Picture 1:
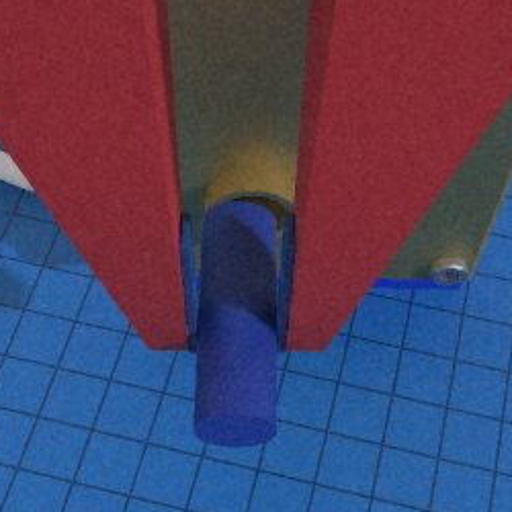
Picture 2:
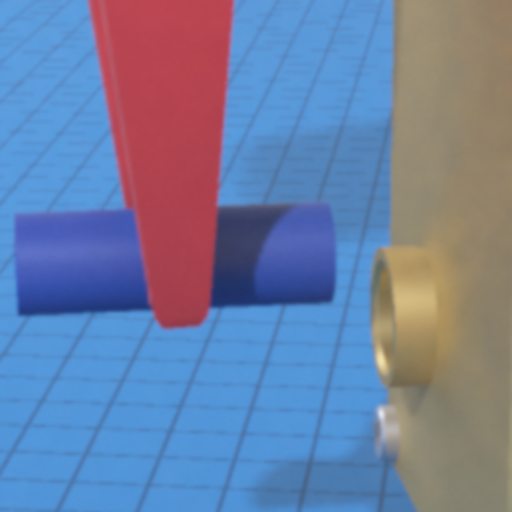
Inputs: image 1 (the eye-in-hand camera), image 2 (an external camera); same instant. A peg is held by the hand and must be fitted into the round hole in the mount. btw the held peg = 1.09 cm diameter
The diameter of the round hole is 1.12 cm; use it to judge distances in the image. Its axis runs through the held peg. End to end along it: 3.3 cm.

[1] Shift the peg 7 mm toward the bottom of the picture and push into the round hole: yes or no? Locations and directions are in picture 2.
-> Yes. It's already straight, so go ahead.
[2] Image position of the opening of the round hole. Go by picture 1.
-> (252, 220)
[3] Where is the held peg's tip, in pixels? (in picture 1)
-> (239, 223)
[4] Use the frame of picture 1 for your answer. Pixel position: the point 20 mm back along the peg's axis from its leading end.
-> (236, 343)
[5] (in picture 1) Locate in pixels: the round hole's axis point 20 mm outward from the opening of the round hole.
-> (250, 333)
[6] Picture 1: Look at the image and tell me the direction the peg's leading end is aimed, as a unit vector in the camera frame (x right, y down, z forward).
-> [0.00, -0.88, 0.47]
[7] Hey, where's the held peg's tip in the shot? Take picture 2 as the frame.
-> (328, 252)
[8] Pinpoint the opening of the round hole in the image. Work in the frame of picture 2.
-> (382, 317)
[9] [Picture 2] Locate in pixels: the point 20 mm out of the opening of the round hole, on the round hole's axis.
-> (194, 324)
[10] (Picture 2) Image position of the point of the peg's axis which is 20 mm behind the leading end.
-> (139, 259)
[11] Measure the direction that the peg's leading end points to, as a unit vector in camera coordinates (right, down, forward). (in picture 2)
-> [0.99, -0.04, 0.10]
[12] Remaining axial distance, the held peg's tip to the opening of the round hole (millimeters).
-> 6 mm
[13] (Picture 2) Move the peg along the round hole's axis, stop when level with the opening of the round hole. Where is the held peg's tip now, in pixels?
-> (379, 250)
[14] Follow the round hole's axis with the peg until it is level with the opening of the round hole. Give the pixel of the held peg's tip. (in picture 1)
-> (240, 193)
